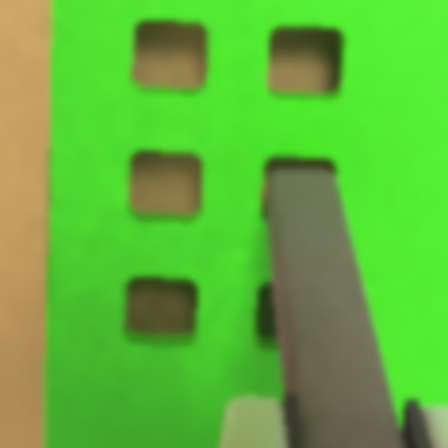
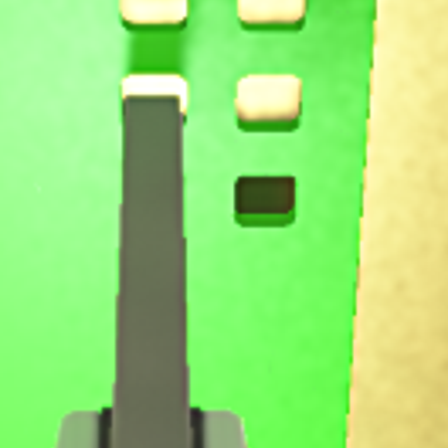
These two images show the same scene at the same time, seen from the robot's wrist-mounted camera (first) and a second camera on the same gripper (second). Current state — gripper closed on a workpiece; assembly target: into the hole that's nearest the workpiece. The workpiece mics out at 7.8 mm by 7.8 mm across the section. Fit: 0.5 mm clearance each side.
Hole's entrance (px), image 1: (299, 192)
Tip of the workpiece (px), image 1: (301, 202)
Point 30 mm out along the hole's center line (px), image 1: (318, 306)
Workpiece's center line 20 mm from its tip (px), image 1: (314, 276)
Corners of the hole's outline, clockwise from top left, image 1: (262, 154), (339, 157), (334, 229), (259, 226)
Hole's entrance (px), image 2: (153, 104)
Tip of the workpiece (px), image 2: (152, 118)
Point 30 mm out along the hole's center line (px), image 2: (153, 244)
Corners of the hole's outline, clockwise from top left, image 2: (120, 76), (186, 76), (185, 132), (121, 132)
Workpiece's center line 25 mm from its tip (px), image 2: (152, 235)
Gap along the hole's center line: 3.3 mm
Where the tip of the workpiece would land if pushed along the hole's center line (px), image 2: (152, 104)
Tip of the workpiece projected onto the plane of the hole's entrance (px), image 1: (300, 192)
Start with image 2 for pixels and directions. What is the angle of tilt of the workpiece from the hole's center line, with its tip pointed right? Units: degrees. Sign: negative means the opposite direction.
0
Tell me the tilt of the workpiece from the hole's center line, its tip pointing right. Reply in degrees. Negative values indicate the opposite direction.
0
